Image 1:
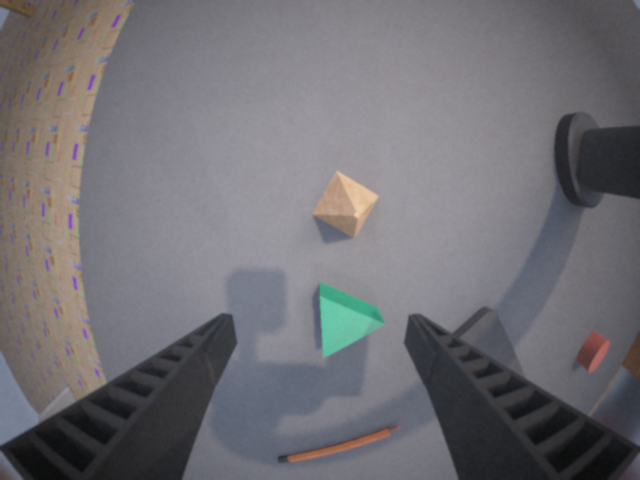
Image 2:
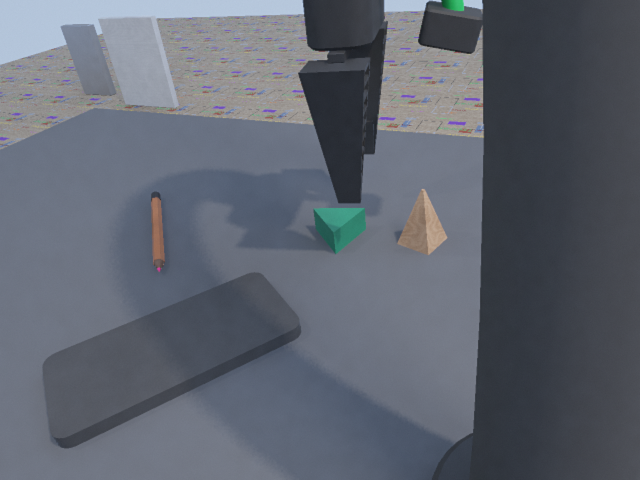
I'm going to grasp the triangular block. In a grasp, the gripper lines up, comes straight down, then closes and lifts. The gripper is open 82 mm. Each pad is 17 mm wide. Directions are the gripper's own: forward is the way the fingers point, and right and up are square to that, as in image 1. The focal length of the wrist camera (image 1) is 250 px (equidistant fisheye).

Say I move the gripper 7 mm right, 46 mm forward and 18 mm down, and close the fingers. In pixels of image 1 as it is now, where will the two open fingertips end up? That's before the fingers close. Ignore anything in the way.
(268, 315) and (391, 314)

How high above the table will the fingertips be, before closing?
8 mm

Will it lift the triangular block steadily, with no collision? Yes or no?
Yes
